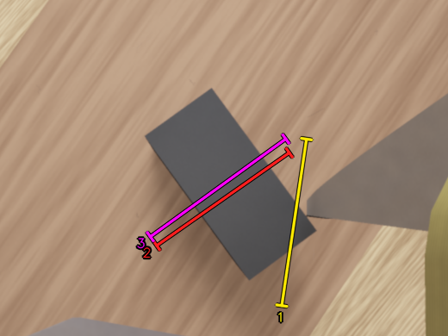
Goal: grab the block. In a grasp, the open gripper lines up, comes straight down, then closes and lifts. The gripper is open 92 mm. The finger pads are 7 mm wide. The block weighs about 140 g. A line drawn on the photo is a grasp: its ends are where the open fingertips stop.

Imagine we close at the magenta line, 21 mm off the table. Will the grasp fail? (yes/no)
no
